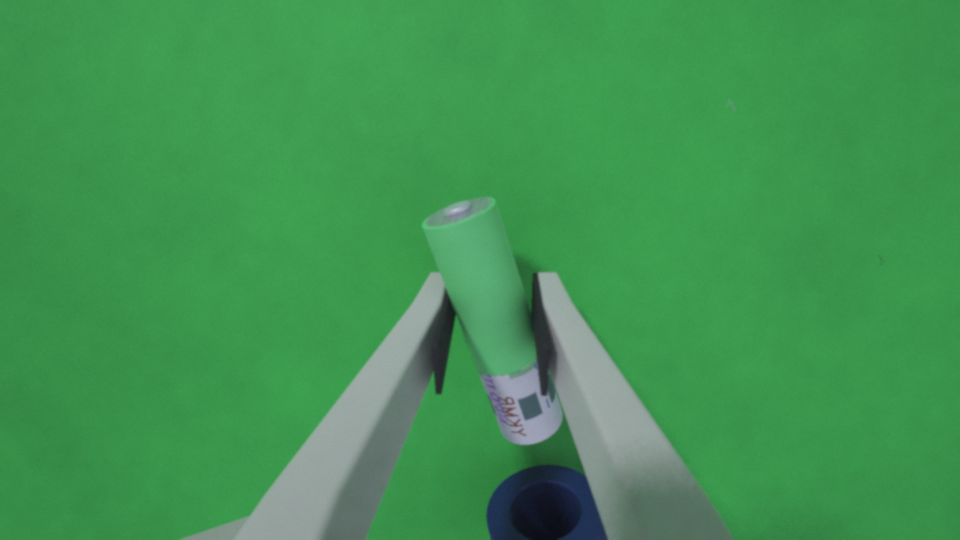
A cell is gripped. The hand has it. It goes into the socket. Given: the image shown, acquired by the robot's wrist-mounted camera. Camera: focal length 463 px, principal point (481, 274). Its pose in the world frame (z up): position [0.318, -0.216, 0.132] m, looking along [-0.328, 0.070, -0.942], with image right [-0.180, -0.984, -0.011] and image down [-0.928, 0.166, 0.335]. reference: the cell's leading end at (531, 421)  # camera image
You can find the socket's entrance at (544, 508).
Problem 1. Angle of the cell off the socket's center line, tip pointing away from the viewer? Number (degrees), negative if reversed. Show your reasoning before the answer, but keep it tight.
If it were straight, the cell would be seen about 53° from end-on
It's seen about 50° from end-on
Its rear end leans 53 - 50 = 3° toward the viewer, so its tip points away from the viewer
So: +3
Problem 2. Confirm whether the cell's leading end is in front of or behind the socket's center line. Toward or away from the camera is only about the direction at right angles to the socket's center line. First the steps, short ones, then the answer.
Tip at (531, 421), socket at (544, 508)
Gap along the axis ≈ 28.3 mm
Pushed straight in, it lands at (544, 497)
Its miss has a component of 10.9 px away from the viewer
Scale that way ≈ 2.67 px/mm
Offset = 10.9 / 2.67 = 4.1 mm
So: Behind
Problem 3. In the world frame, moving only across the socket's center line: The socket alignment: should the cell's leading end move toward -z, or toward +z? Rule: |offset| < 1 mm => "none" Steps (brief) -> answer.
Move to the right ≈ -0.6 mm, along [0.00, -1.00, -0.02]
Move away from the viewer ≈ -4.1 mm, along [0.00, 0.02, -1.00]
z: -0.6 × -0.02 + -4.1 × -1.0 = 4.1 mm
So: +z
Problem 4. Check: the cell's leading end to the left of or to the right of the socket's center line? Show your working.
Tip at (531, 421), socket at (544, 508)
Gap along the axis ≈ 28.3 mm
Pushed straight in, it lands at (544, 497)
Its miss has a component of 2.0 px to the right
Scale that way ≈ 3.31 px/mm
Offset = 2.0 / 3.31 = 0.6 mm
So: Right
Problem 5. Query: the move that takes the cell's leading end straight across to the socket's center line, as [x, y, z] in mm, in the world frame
[0.0, 0.5, 4.1]
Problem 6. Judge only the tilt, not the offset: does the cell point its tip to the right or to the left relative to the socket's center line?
Right
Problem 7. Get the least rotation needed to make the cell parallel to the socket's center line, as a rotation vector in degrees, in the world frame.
[0, 4, -7]
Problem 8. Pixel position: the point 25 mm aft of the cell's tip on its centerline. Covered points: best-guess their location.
(506, 350)
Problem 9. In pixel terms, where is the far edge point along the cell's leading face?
(527, 401)
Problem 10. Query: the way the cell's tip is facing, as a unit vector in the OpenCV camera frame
[0.30, 0.88, 0.37]
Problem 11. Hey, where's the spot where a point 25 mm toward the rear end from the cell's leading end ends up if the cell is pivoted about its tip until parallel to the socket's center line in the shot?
(518, 344)
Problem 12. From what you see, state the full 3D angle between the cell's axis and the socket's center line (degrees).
8
